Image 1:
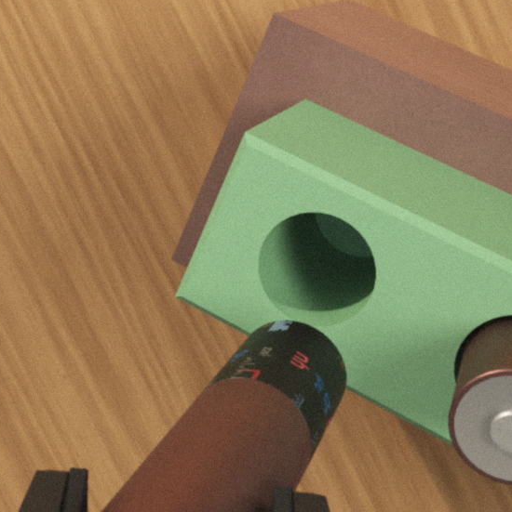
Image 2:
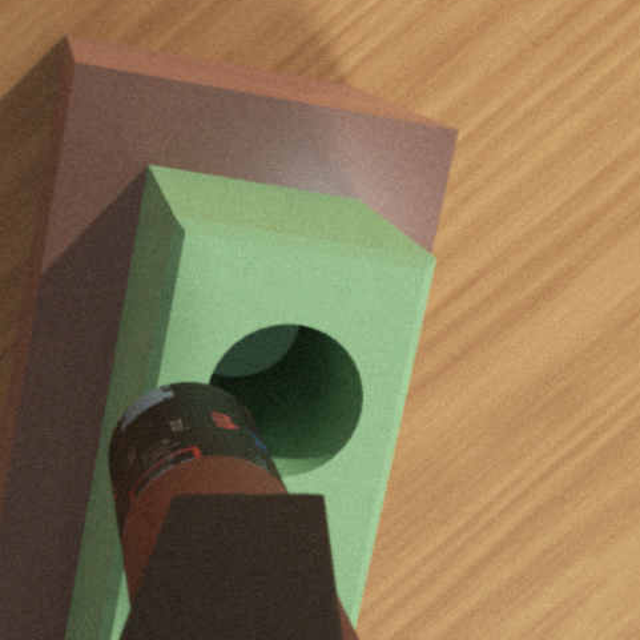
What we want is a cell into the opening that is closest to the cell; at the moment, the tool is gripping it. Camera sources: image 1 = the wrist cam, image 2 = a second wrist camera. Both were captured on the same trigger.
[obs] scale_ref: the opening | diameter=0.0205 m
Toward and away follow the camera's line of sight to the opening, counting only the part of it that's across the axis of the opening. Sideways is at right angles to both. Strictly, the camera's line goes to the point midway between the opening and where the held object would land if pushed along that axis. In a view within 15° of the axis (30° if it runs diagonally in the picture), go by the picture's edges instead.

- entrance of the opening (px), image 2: [284, 401]
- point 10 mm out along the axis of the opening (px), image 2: [299, 427]
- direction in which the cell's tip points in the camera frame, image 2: [-0.14, -0.21, 0.97]
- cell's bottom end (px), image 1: [291, 371]
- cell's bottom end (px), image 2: [185, 454]
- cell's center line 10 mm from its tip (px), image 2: [194, 485]
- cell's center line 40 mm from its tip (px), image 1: [214, 487]
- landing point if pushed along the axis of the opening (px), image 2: [175, 421]
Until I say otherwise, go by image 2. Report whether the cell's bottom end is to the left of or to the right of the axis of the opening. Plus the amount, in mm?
left, 13.9 mm
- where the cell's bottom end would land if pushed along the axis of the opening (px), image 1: [308, 346]
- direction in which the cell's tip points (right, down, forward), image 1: [0.38, -0.26, 0.89]
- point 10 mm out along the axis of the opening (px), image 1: [301, 287]
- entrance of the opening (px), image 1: [315, 270]
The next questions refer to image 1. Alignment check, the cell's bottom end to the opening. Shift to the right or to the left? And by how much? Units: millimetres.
right, 0.6 mm
